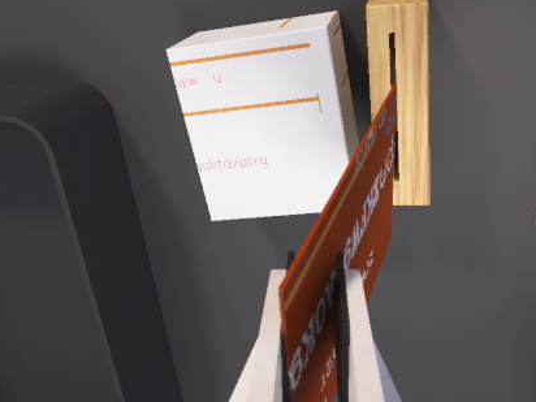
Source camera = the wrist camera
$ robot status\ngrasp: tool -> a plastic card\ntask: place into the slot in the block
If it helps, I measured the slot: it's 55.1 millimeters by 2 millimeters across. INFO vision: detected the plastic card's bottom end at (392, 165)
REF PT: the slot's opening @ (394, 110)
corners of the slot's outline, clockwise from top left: (388, 34), (394, 33), (399, 179), (393, 179)
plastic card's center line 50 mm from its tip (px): (346, 272)
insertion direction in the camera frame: [0.15, -0.37, 0.91]
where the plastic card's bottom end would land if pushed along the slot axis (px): (395, 128)
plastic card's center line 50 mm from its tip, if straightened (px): (386, 256)
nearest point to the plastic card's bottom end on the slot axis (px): (391, 145)
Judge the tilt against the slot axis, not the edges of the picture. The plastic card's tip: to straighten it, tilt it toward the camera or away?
Away, by 7.1°.
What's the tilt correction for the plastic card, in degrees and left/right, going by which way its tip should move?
10.2° left
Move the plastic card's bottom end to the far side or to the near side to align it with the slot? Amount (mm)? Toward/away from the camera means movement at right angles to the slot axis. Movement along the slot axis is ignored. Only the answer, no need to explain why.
near side, 6.8 mm
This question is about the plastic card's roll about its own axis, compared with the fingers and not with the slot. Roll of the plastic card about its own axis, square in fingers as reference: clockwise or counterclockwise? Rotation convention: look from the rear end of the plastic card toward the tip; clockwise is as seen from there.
counterclockwise
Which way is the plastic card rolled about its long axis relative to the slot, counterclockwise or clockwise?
clockwise
